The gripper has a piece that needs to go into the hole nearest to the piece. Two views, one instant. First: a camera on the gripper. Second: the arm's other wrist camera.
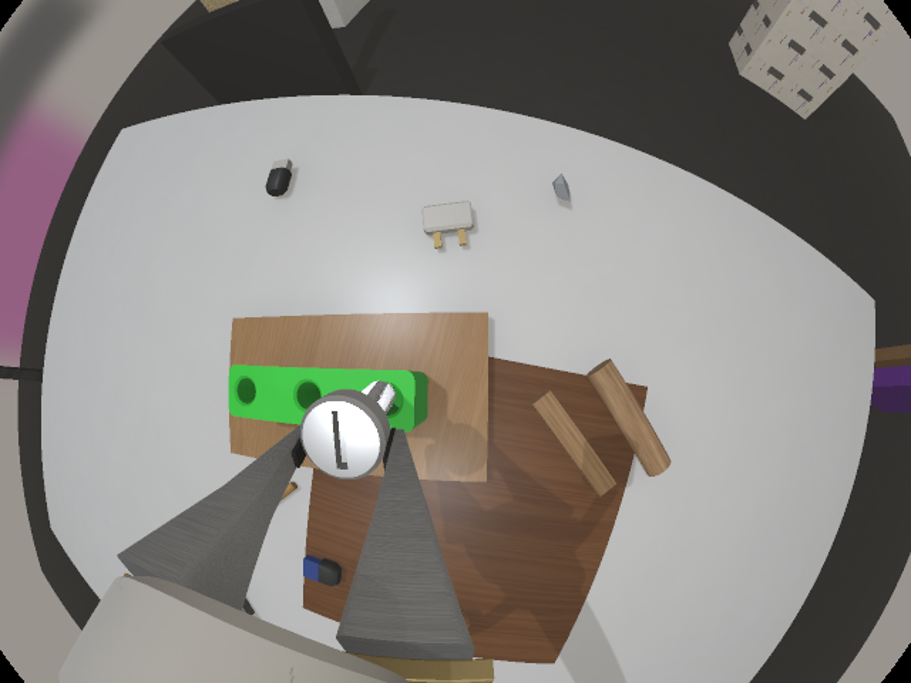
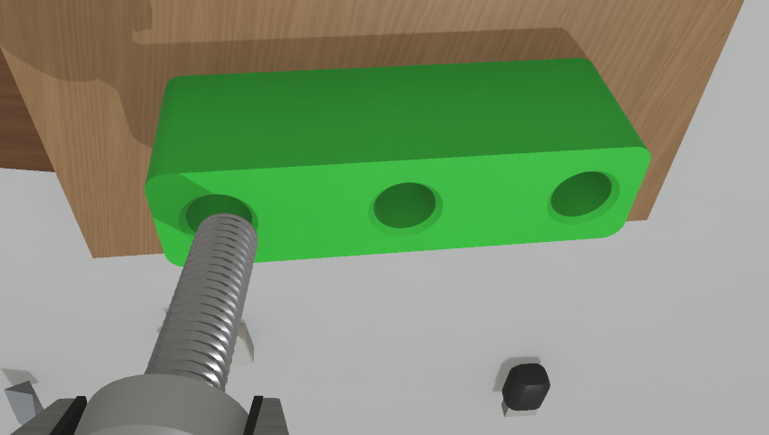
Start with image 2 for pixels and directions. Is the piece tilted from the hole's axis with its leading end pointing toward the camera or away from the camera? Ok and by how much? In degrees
away, 8 degrees
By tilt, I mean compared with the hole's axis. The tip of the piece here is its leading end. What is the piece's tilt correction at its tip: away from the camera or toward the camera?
The tip needs 8° toward the camera.
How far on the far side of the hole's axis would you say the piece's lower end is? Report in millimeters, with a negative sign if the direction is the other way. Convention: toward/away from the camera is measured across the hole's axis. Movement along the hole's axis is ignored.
3.0
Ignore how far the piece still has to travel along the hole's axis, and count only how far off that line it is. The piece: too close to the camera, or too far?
Too far
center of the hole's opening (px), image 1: (385, 400)
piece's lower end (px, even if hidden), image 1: (380, 395)
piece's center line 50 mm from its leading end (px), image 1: (362, 416)
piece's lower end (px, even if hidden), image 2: (228, 236)
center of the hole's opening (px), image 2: (218, 222)
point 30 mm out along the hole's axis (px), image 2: (212, 297)
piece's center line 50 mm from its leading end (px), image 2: (193, 354)
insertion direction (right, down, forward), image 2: [-0.11, -0.71, 0.70]
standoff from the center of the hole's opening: 3.1 mm
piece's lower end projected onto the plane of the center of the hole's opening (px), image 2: (228, 229)
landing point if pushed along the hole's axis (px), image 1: (382, 394)
